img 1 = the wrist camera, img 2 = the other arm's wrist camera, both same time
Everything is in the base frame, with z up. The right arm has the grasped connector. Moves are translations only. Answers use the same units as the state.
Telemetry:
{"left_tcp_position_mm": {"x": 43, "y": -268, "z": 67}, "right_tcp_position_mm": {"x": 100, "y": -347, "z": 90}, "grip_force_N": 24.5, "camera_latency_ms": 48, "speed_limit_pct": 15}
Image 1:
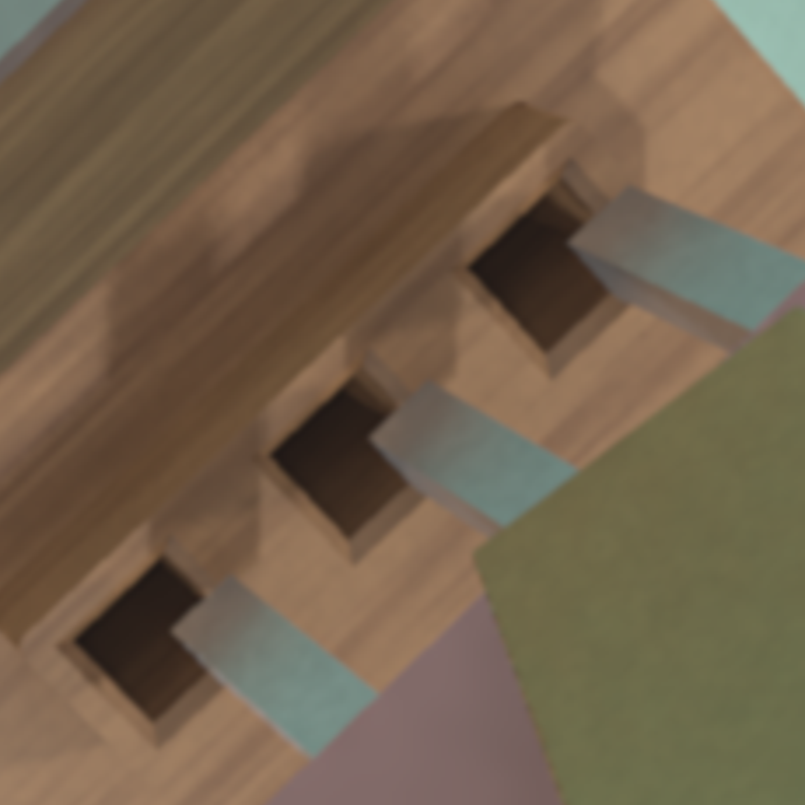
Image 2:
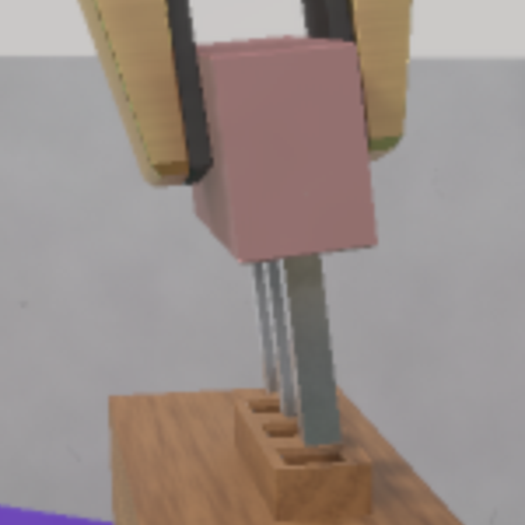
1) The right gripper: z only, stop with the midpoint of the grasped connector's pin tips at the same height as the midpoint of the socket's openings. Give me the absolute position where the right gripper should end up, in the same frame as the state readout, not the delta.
{"x": 100, "y": -347, "z": 88}
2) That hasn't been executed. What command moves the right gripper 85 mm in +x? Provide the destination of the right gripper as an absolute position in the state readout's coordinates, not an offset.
{"x": 185, "y": -347, "z": 90}
